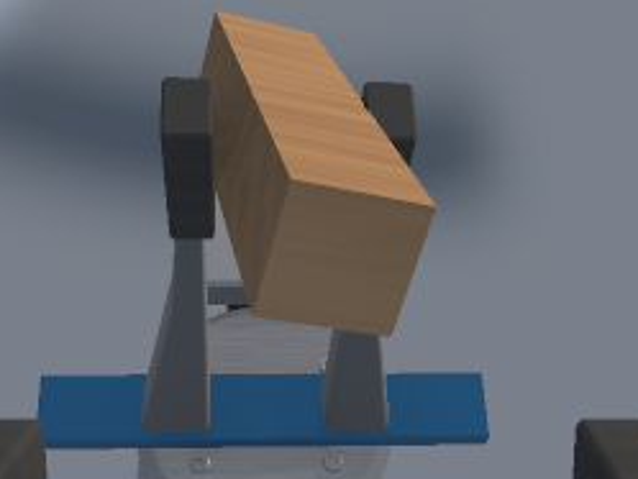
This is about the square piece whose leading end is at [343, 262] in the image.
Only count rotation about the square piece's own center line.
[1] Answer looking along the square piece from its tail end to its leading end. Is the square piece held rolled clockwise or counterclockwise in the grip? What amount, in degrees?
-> counterclockwise, 13 degrees
